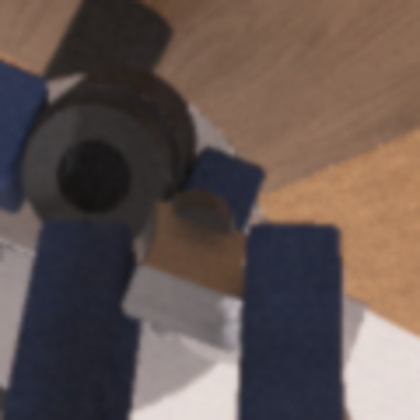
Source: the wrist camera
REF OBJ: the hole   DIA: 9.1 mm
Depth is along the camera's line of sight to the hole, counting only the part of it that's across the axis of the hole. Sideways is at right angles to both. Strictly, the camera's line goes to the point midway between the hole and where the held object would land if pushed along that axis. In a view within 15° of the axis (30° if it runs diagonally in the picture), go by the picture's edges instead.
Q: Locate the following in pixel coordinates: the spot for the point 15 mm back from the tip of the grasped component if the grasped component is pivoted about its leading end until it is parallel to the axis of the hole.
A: x=182, y=262
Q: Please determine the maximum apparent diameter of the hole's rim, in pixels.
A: 76
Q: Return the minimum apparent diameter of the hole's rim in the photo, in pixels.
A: 73
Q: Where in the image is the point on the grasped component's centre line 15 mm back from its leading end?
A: x=192, y=262
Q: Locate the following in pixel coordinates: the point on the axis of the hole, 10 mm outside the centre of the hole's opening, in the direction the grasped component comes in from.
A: x=78, y=196
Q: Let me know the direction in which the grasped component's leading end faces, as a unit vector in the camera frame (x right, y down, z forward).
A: [-0.05, -0.16, 0.99]
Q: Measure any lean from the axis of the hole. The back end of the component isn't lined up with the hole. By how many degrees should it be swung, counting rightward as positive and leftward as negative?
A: -3°
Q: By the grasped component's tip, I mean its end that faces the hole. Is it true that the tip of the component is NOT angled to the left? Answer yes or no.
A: no
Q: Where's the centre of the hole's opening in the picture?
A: x=93, y=177
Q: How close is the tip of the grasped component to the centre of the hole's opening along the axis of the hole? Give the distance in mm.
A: 10 mm
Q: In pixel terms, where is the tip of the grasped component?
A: x=196, y=224
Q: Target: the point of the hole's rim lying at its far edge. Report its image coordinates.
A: x=75, y=208
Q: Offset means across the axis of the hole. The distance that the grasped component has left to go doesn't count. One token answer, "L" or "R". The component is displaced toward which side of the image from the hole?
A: R
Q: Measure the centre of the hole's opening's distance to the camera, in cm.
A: 15.2 cm
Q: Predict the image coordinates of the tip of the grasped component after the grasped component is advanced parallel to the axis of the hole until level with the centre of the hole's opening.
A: x=204, y=204
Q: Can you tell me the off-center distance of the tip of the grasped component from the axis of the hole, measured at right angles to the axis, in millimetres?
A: 14
